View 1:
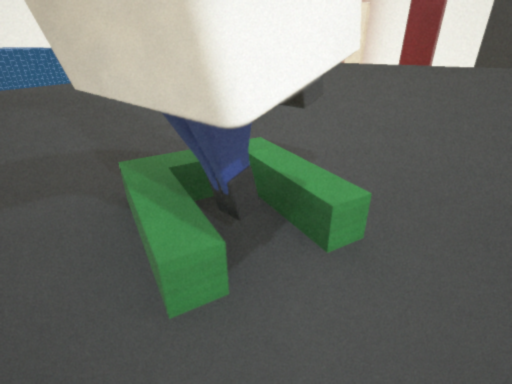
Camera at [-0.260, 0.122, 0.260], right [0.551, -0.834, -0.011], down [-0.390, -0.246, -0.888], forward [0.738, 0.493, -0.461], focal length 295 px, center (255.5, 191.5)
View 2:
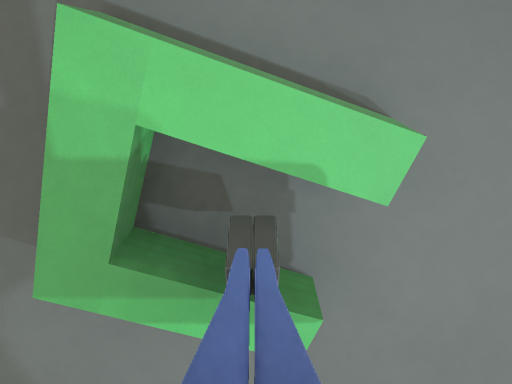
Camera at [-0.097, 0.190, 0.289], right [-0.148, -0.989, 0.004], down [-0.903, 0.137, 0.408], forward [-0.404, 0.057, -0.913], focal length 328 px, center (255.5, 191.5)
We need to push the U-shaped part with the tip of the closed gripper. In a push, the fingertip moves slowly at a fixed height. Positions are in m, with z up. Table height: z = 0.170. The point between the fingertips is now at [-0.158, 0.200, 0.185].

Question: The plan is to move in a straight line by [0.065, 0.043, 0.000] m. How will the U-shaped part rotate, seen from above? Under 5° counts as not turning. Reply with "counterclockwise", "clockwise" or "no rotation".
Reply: counterclockwise

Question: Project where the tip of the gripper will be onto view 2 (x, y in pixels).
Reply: [73, 59]
